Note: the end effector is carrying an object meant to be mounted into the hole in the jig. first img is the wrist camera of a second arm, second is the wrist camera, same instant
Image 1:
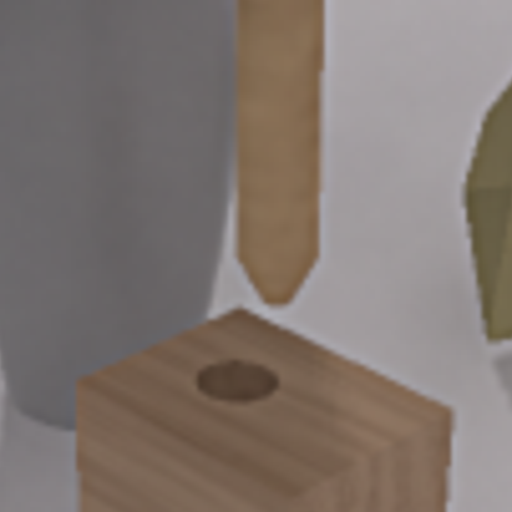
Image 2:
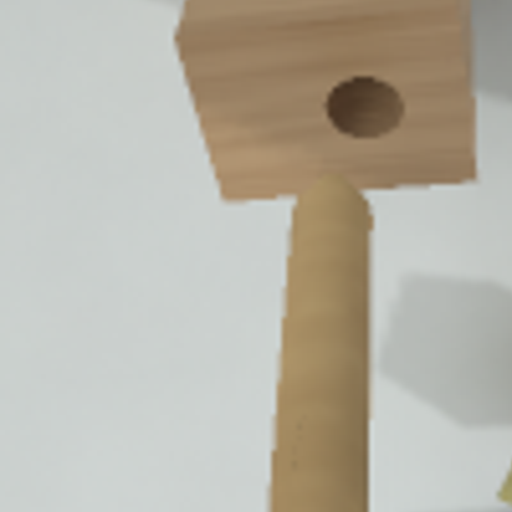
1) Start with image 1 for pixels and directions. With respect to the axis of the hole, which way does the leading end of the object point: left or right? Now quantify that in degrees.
right, 1°

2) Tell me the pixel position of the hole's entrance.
[237, 381]

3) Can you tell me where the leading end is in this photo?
[276, 299]

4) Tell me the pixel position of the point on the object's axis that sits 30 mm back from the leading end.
[280, 35]

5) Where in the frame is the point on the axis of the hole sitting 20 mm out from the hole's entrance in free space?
[241, 217]

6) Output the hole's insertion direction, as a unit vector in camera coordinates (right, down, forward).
[-0.01, 0.91, 0.42]

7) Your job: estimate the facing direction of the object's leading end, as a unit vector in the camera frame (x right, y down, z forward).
[0.00, 0.92, 0.39]

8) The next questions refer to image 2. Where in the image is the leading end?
[333, 183]

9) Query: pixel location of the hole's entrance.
[364, 108]

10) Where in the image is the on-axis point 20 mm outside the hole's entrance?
[355, 222]

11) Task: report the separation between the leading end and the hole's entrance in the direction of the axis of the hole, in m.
0.011 m

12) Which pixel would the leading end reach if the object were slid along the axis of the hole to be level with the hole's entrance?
[339, 126]

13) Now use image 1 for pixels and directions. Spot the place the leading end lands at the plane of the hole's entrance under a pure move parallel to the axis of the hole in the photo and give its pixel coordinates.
[274, 385]
